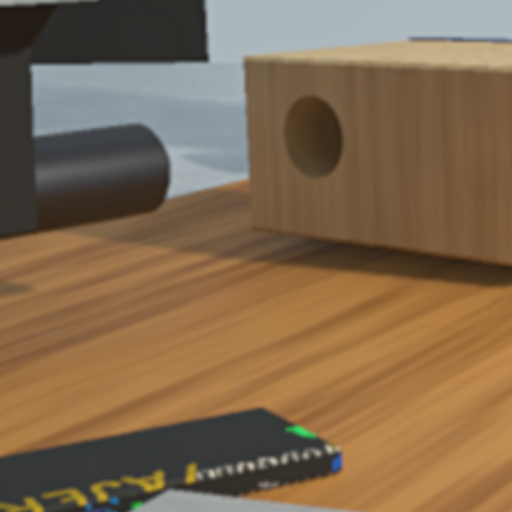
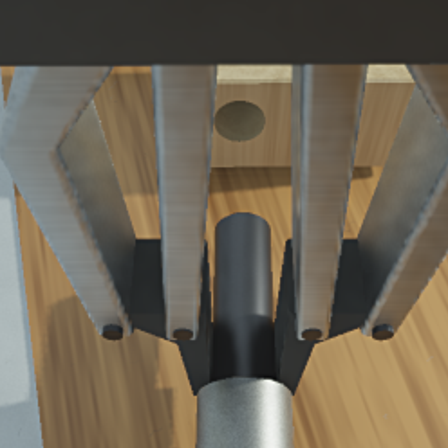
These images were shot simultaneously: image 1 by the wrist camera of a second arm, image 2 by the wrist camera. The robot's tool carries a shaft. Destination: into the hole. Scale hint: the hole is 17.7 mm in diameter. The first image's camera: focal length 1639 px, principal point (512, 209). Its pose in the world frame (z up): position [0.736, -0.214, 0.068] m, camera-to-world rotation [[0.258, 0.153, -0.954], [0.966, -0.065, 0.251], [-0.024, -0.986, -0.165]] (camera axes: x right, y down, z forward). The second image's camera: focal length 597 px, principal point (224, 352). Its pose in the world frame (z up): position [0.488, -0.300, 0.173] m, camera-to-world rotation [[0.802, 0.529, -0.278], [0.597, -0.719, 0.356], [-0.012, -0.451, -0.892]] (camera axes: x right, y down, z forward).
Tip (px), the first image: (148, 167)
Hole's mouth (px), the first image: (313, 137)
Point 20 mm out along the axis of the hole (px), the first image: (242, 148)
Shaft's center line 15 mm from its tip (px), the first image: (83, 177)
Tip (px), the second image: (242, 226)
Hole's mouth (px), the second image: (239, 121)
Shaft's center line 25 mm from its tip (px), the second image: (243, 294)
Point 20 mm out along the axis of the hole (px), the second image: (239, 165)
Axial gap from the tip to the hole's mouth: 44.3 mm
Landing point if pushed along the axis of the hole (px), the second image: (241, 123)
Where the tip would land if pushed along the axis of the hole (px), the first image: (315, 141)
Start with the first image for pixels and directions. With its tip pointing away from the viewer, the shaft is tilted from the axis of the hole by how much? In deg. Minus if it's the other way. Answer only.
0
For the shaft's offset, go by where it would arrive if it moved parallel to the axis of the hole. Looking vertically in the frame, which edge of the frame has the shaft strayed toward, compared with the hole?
The bottom edge
